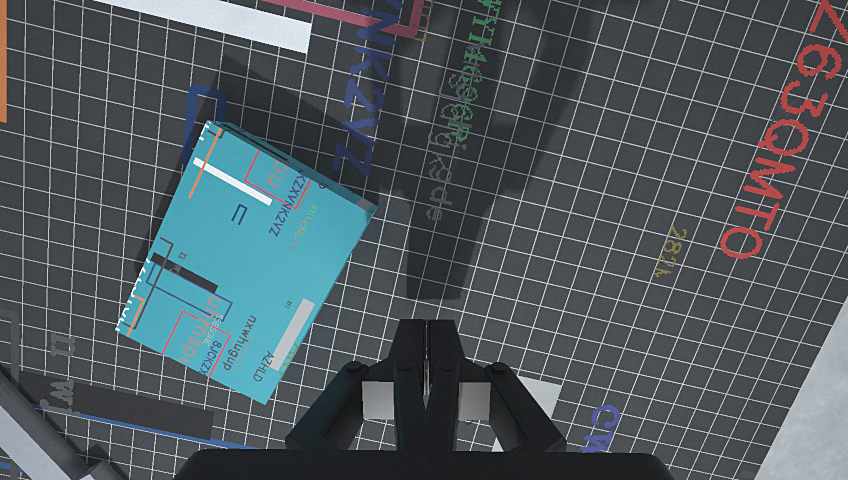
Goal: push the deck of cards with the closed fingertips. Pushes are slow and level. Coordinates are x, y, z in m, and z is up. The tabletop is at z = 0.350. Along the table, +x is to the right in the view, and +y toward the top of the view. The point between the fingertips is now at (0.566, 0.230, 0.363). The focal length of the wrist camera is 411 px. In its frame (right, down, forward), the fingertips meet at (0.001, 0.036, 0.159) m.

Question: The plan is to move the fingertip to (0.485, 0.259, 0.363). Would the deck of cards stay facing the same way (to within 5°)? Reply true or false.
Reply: true
